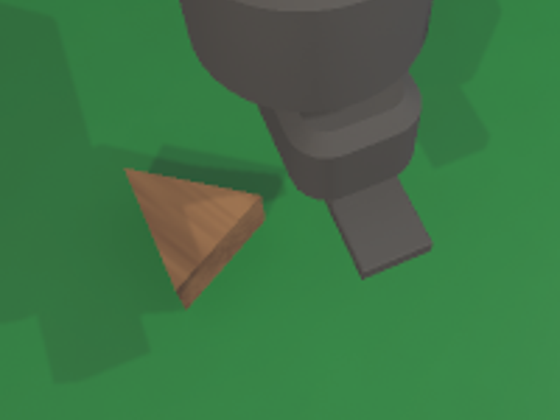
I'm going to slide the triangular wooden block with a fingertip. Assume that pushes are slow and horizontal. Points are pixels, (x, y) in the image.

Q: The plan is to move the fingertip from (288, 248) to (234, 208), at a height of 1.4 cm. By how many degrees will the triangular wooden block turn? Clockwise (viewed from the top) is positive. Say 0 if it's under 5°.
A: -24
